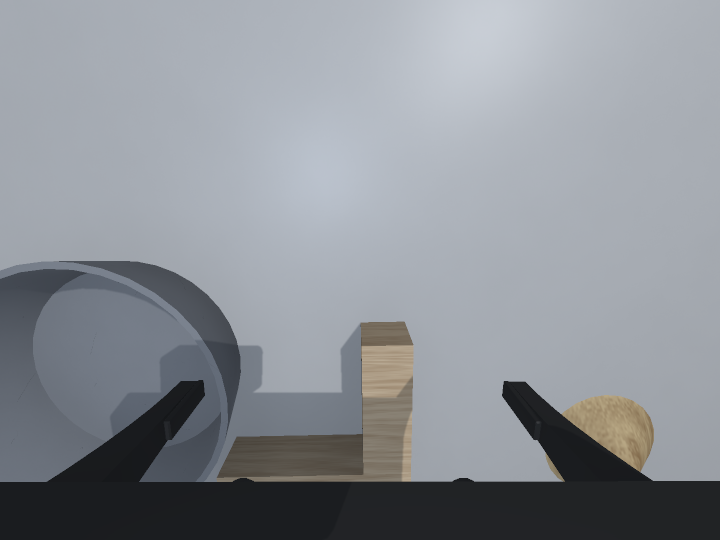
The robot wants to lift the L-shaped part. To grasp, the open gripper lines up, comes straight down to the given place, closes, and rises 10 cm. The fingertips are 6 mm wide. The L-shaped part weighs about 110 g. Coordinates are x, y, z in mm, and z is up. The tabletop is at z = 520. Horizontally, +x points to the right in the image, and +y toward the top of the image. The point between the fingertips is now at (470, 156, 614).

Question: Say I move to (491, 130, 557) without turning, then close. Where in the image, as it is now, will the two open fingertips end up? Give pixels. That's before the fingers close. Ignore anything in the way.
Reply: (295, 372) and (491, 373)

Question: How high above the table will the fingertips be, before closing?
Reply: 37 mm

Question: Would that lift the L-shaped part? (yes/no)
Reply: no

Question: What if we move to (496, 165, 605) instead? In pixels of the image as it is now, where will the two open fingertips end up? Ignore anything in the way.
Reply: (283, 350) and (564, 352)

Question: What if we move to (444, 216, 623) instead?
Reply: (75, 214) and (442, 217)
